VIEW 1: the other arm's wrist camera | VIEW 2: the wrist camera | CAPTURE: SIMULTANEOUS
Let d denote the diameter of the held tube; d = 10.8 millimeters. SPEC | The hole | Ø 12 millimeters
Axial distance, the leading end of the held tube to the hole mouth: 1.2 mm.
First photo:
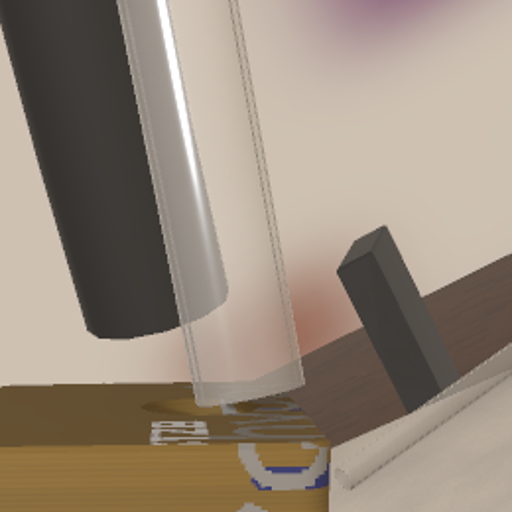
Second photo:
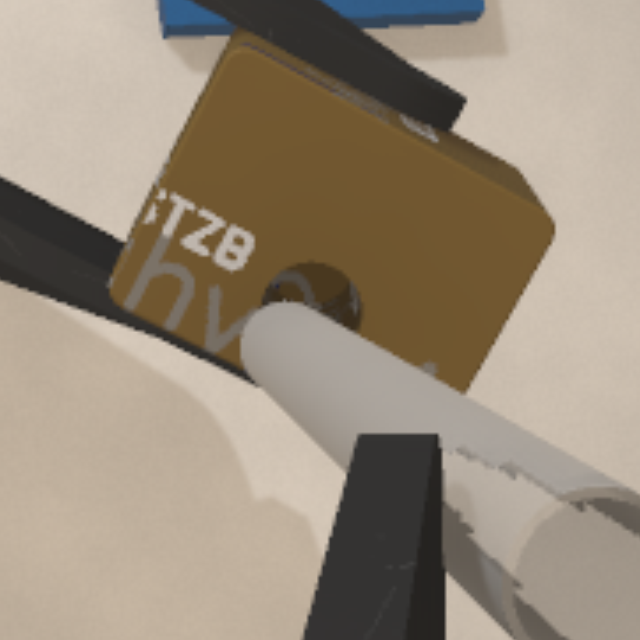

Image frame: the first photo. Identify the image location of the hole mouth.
(200, 406)
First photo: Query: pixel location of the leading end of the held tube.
(250, 394)
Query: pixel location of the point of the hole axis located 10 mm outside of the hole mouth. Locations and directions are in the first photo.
(200, 304)
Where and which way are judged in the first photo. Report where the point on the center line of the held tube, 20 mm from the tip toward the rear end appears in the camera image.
(211, 186)
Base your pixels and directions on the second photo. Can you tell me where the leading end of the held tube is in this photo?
(286, 347)
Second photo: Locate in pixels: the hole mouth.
(311, 312)
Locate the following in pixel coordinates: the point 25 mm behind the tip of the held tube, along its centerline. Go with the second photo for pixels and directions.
(317, 371)
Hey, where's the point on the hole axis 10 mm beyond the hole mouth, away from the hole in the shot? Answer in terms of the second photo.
(312, 332)
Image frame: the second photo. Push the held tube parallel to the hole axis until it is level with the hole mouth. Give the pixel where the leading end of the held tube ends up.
(286, 344)
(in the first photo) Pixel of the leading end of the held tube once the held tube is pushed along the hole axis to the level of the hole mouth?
(250, 406)
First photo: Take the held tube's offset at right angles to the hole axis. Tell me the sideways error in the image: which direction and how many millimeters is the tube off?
Right, 5 mm
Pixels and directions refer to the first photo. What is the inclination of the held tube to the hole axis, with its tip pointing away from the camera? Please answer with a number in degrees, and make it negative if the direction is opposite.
-2
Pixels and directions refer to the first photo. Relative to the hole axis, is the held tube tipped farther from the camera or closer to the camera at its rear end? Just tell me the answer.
farther
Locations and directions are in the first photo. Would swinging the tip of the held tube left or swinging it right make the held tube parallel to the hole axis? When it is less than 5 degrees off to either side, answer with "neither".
left
